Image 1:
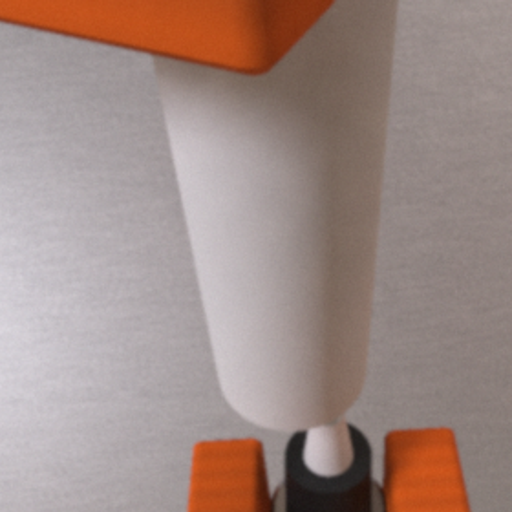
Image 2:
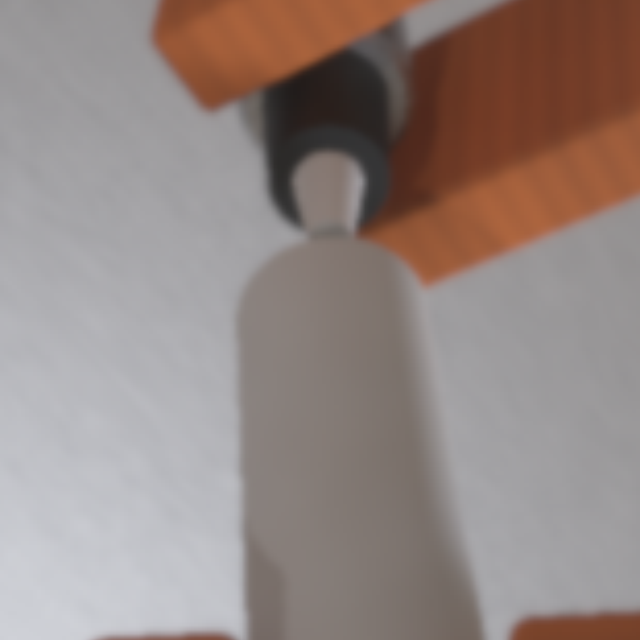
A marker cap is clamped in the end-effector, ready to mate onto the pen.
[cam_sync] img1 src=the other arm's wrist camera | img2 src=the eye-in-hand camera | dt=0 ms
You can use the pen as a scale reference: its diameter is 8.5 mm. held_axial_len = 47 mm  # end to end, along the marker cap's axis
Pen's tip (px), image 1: (328, 413)
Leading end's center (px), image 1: (292, 370)
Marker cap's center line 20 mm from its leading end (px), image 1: (279, 152)
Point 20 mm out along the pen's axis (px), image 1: (326, 210)
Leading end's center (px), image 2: (331, 318)
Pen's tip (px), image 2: (330, 239)
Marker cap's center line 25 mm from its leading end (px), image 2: (361, 608)
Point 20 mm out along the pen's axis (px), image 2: (336, 459)
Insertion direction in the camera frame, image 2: [-0.01, -0.73, 0.68]
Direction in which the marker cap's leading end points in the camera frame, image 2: [-0.05, -0.71, 0.71]
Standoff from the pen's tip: 4 mm
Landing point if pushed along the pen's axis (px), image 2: (330, 283)
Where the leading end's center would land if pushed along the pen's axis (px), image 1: (294, 398)
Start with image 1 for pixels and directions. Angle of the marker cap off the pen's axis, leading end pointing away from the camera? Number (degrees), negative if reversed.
2.9
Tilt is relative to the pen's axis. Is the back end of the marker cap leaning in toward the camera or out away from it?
toward
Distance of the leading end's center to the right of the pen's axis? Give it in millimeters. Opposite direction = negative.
-3
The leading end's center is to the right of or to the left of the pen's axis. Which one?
Left
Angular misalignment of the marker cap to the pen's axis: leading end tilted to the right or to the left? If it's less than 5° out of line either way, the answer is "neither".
neither
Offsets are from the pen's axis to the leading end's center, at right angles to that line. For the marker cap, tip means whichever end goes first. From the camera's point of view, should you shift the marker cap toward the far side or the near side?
The near side
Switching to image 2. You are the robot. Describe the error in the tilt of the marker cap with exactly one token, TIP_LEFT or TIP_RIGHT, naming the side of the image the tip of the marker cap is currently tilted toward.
TIP_LEFT
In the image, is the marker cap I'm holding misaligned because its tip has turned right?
No
